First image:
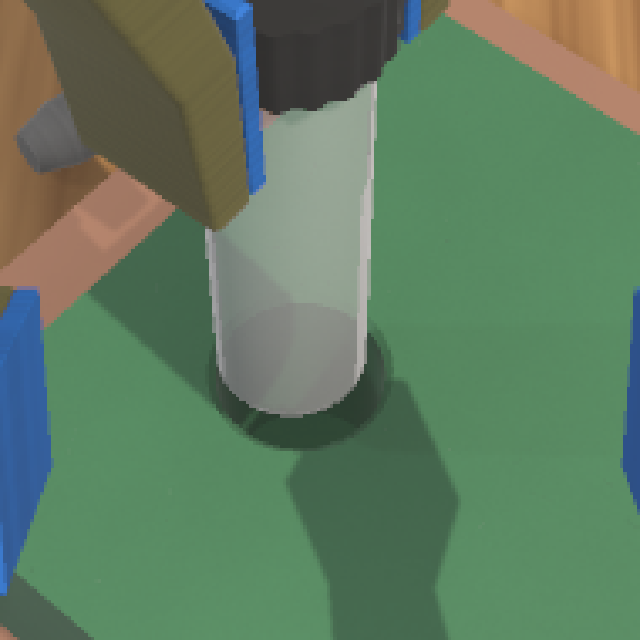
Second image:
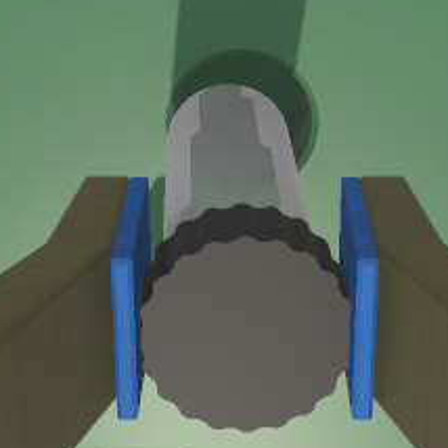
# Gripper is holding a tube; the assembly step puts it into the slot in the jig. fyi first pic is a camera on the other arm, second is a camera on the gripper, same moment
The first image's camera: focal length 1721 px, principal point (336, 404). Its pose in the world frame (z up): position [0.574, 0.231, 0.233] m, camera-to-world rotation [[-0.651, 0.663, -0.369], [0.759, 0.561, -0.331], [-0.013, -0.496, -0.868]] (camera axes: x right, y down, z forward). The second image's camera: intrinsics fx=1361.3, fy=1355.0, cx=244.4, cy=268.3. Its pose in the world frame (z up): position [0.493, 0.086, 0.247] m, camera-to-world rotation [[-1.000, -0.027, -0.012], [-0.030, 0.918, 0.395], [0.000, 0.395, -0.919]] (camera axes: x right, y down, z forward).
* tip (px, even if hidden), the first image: (291, 356)
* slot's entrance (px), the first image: (300, 370)
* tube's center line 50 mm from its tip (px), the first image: (284, 87)
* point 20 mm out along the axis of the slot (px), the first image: (294, 285)
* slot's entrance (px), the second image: (242, 124)
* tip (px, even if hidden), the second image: (228, 141)
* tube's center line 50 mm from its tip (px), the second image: (239, 267)
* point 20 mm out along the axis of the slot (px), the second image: (242, 164)
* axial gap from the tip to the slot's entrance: 7 mm
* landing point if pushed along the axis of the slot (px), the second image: (228, 128)
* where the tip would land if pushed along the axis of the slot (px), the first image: (293, 384)
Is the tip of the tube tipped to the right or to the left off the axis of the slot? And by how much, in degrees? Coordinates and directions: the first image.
left, 1°
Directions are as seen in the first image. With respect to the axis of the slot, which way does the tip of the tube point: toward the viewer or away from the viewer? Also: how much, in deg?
toward, 2°
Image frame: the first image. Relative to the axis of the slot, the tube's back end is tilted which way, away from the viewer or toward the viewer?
away
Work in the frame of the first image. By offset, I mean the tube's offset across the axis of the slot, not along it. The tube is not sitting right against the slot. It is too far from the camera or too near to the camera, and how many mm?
Too near to the camera, by 2 mm.
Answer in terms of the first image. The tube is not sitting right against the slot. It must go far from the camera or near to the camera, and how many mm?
Far from the camera, by 2 mm.
